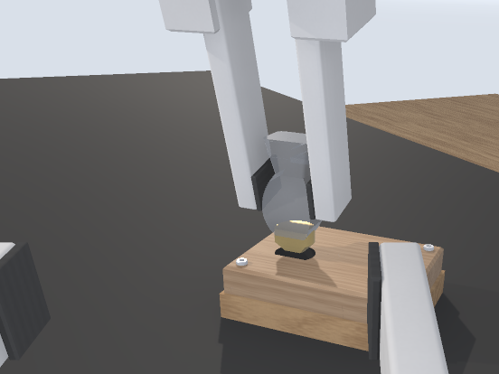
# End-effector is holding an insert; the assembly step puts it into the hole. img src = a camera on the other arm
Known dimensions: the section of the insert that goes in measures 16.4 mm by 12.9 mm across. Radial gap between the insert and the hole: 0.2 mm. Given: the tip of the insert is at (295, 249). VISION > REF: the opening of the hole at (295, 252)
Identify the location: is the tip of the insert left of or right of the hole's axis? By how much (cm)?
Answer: 0.0 cm

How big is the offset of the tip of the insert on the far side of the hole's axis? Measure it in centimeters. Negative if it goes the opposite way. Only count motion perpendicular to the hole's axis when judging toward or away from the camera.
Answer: 0.0

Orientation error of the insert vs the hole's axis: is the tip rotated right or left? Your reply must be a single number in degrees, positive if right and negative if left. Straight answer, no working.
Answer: 0

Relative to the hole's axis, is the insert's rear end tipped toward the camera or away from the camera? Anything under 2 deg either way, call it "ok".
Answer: ok

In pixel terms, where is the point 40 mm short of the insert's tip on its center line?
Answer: (293, 153)

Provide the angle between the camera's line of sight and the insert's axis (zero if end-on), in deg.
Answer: 67 deg

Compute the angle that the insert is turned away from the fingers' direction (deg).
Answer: 14 deg

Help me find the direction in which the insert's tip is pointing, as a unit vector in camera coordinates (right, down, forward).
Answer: [-0.03, 0.89, 0.46]

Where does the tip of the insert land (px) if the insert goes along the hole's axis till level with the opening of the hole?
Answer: (295, 253)
